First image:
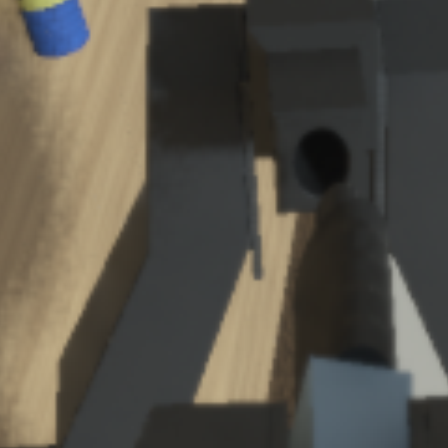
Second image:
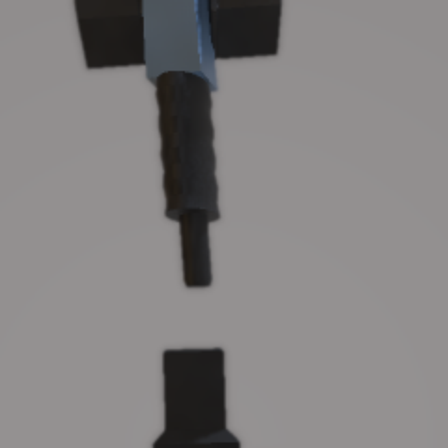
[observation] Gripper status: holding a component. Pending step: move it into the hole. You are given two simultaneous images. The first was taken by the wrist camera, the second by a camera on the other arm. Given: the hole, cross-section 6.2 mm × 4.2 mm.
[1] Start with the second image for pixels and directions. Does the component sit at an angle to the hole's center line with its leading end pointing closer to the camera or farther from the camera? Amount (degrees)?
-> farther, 0.6 deg

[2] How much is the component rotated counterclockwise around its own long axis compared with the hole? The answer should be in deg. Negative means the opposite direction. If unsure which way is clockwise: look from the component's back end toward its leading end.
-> -13.8

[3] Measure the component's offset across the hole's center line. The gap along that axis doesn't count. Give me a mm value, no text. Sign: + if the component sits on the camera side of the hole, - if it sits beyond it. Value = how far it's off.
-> -1

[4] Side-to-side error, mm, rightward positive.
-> 1 mm

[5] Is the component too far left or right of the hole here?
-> right
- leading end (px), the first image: (338, 208)
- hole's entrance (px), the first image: (321, 164)
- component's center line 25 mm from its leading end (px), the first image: (346, 433)
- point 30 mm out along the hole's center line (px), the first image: (348, 416)
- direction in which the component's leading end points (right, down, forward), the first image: [0.00, -0.62, 0.79]
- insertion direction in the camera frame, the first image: [-0.05, -0.61, 0.79]
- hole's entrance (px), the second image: (193, 349)
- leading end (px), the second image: (198, 286)
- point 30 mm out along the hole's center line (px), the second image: (185, 94)
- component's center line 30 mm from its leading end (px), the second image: (179, 31)
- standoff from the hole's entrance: 8 mm
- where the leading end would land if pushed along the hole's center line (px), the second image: (200, 349)
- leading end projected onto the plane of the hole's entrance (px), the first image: (332, 153)
